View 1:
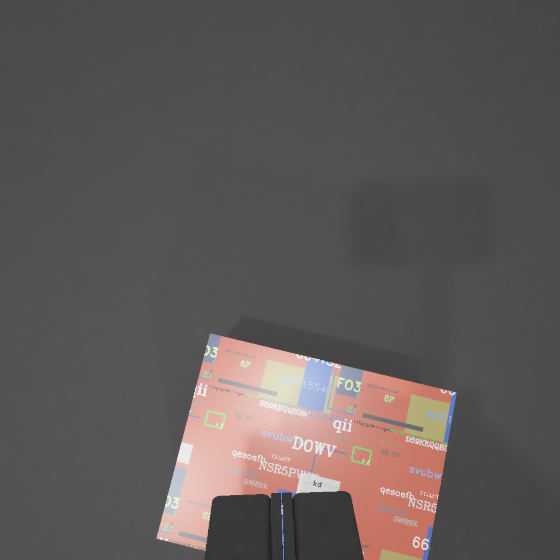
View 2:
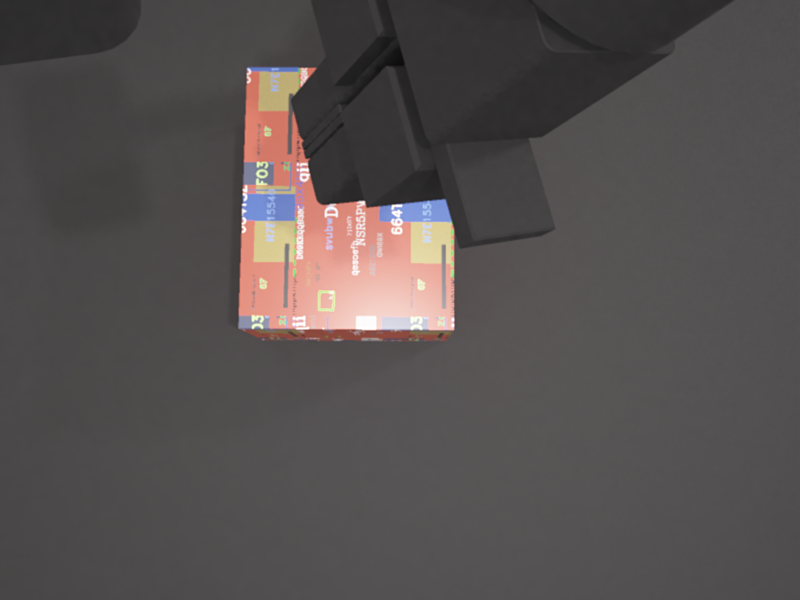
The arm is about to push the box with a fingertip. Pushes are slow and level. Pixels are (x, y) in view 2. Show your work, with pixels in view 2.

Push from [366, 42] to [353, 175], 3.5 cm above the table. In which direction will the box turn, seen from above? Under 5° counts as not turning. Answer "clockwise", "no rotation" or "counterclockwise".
Center of mass: [352, 212]
The line of the push goes through the center of mass.
That leaves almost no lever to turn it.
Answer: no rotation
